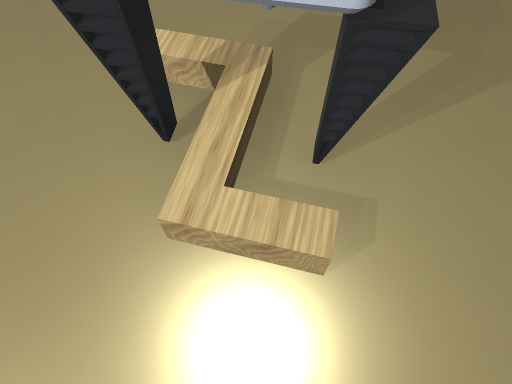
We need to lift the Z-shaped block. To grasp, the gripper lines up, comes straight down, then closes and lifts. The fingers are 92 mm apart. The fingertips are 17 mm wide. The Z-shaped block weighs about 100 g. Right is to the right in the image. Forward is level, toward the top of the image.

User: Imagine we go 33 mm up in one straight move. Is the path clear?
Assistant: Yes.
